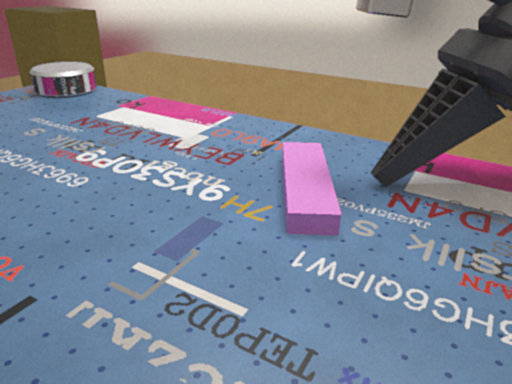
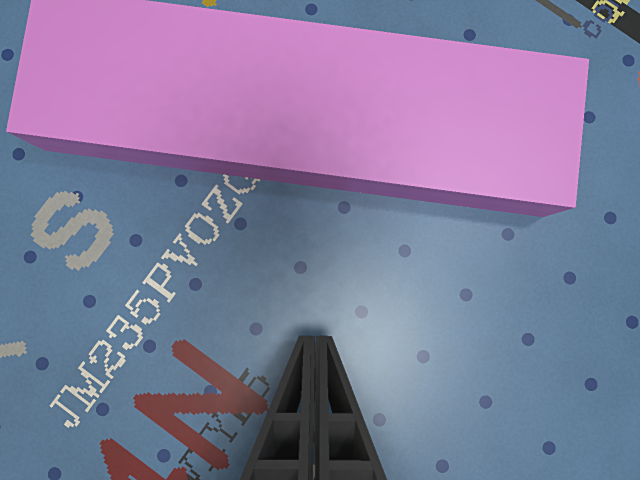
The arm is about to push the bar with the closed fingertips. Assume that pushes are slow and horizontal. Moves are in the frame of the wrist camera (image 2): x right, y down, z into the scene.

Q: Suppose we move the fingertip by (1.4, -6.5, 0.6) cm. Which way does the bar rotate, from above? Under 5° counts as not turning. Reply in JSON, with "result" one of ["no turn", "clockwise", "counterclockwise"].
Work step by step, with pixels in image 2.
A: The push goes from (315, 359) to (369, 100).
In image 2, it goes mostly up.
The center of mass is at (301, 107).
The push's line passes right of the center of mass.
Pushing up, right of the center of mass, turns it counterclockwise.
Answer: {"result": "counterclockwise"}

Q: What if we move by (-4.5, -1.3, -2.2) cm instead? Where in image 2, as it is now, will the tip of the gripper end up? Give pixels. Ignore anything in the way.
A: (92, 321)
